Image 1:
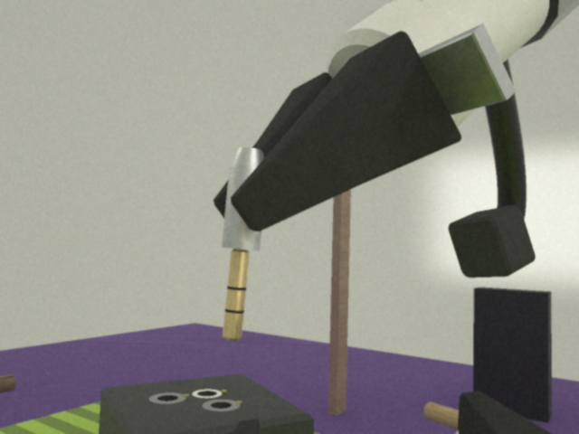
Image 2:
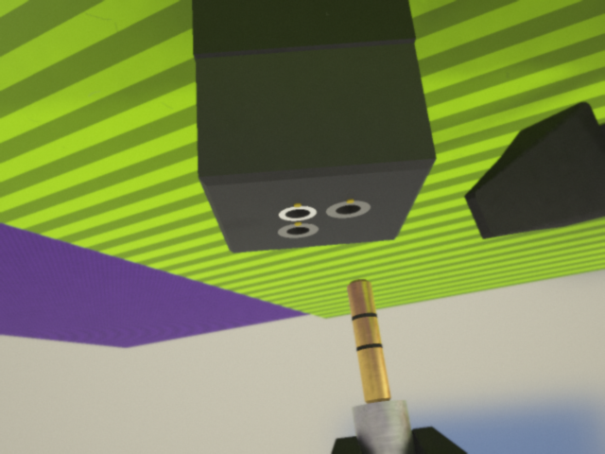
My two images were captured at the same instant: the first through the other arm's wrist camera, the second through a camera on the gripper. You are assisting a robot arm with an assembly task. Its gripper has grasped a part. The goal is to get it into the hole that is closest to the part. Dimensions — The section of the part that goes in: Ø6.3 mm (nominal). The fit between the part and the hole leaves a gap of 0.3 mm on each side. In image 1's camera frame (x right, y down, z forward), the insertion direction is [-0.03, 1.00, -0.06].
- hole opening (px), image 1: [221, 405]
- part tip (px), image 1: [231, 339]
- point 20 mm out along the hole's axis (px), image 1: [223, 343]
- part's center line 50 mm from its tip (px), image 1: [246, 190]
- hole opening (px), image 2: [348, 209]
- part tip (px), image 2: [358, 281]
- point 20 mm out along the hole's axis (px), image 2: [357, 280]
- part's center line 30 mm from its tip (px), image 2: [378, 404]
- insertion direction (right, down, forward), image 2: [-0.09, -0.94, 0.34]
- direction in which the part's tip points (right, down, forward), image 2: [-0.12, -0.91, 0.39]
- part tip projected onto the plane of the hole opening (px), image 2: [348, 205]
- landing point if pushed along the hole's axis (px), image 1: [229, 404]

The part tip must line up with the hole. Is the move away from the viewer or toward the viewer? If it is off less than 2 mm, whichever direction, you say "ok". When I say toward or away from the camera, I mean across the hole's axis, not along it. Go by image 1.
ok

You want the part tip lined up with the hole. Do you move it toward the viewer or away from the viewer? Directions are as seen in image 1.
toward

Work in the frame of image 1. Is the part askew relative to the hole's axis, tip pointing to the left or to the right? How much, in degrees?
left, 4°

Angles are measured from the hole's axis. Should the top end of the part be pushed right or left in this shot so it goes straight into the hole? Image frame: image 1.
Left.

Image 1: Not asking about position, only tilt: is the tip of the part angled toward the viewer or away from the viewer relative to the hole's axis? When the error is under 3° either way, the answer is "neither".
neither

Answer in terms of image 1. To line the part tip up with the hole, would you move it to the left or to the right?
left

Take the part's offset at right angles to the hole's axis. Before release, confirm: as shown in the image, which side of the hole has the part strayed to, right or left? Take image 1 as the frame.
Right
